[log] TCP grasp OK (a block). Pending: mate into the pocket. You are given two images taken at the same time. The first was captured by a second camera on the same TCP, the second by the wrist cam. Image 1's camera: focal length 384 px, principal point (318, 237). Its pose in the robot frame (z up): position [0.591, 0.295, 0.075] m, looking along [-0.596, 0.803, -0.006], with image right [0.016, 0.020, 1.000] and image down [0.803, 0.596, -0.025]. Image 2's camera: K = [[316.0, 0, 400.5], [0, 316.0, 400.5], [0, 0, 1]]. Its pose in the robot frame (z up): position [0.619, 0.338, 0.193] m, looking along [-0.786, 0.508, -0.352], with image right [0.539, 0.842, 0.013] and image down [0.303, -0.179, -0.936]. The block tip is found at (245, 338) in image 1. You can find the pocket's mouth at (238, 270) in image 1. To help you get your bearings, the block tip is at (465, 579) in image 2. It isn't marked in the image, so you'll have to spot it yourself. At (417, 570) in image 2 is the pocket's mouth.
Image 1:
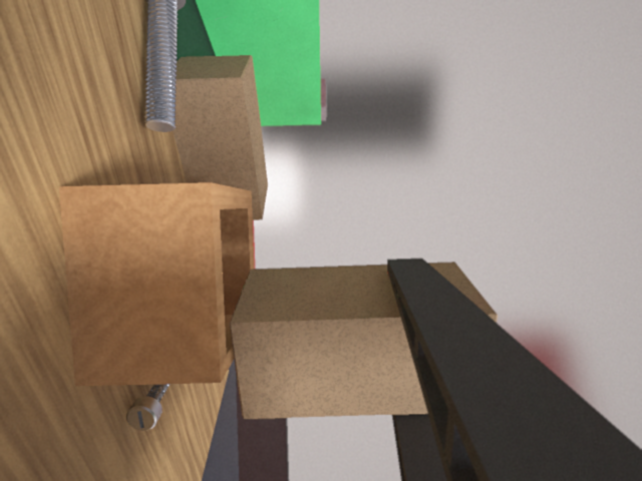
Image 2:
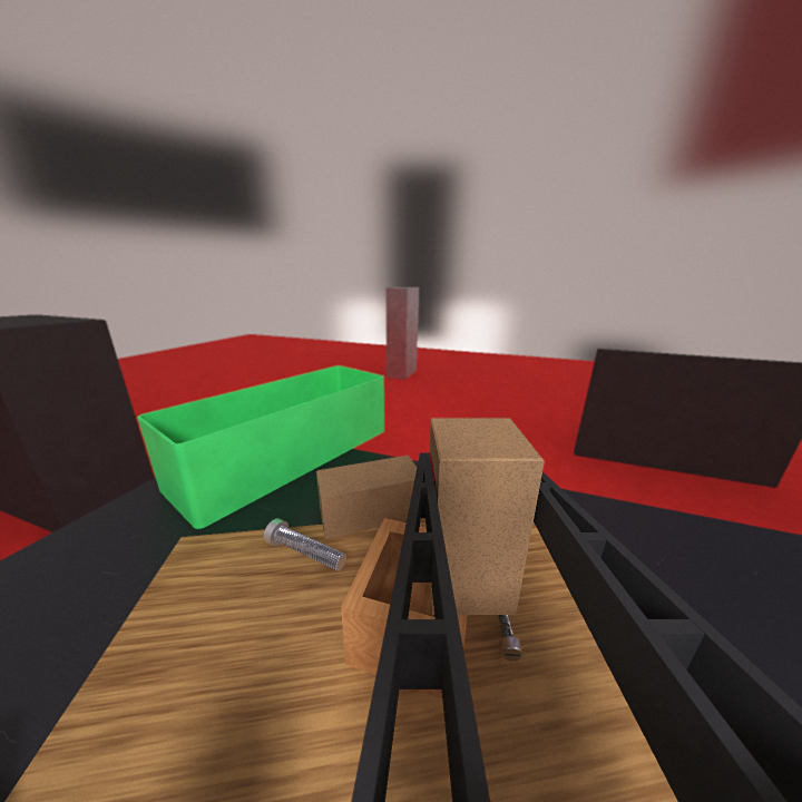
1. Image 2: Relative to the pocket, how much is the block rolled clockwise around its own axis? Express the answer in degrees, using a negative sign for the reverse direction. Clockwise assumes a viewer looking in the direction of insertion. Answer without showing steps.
-16.0
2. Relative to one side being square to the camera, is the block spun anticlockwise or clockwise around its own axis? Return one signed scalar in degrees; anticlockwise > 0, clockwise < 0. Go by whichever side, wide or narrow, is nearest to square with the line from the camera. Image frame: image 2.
+15.6
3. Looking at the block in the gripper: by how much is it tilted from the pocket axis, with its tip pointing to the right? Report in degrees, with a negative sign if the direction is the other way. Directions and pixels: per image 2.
+0.7
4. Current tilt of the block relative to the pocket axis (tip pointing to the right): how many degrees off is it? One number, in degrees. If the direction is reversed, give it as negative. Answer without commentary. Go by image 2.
+0.7
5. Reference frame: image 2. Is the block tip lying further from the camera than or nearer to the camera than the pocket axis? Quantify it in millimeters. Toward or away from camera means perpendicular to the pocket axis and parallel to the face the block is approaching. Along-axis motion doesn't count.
nearer, 2 mm
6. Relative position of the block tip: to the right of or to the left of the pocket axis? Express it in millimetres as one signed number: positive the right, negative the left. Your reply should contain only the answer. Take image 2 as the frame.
+26
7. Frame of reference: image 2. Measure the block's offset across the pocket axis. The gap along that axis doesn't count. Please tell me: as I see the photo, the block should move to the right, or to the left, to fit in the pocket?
To the left
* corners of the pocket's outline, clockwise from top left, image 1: (219, 209), (247, 208), (252, 314), (226, 355)
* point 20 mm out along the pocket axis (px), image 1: (291, 269)
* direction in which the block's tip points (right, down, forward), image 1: [-1.00, 0.04, 0.01]
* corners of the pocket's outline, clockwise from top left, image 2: (390, 531), (464, 547), (454, 622), (362, 596)
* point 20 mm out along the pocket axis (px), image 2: (418, 542)
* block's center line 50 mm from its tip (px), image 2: (473, 501)
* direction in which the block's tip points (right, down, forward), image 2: [0.00, 0.93, 0.35]
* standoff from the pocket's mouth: 2 mm
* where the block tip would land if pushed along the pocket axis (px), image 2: (465, 581)
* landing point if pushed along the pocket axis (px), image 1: (241, 338)
